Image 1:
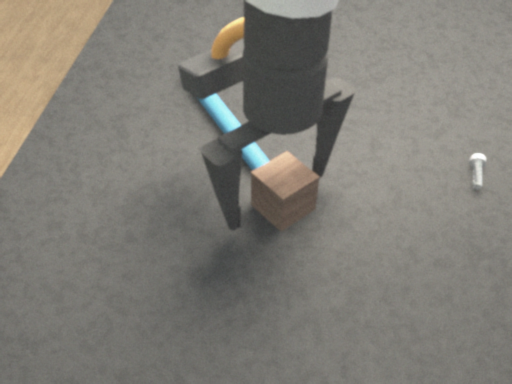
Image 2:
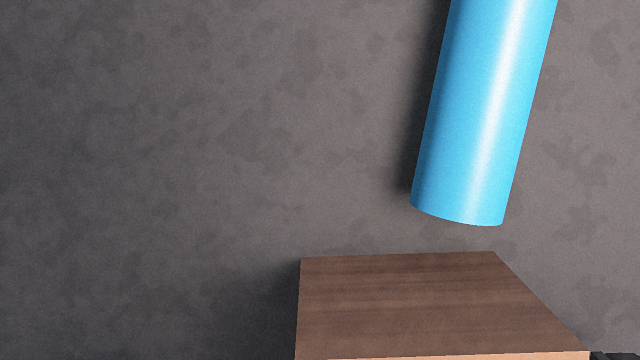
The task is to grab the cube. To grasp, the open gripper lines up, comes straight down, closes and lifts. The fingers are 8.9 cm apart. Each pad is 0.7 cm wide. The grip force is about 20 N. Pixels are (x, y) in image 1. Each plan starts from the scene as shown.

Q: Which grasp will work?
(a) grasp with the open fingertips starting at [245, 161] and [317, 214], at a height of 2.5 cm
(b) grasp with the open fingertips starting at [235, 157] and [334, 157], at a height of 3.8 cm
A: (a)

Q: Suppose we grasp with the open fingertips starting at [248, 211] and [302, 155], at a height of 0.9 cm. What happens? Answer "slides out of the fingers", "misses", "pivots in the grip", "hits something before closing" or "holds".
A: slides out of the fingers

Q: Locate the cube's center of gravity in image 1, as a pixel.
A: [284, 191]

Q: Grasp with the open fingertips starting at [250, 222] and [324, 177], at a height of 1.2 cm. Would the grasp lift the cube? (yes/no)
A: yes

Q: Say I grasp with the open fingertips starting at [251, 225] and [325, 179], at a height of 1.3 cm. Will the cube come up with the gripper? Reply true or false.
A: true

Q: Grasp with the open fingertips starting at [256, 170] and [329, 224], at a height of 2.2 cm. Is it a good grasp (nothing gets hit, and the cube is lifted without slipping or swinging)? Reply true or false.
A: true

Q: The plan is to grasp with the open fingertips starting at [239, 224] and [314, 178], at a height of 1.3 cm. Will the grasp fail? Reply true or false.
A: false

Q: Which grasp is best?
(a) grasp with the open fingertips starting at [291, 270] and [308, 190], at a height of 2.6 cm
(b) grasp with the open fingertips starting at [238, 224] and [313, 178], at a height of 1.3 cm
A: (b)
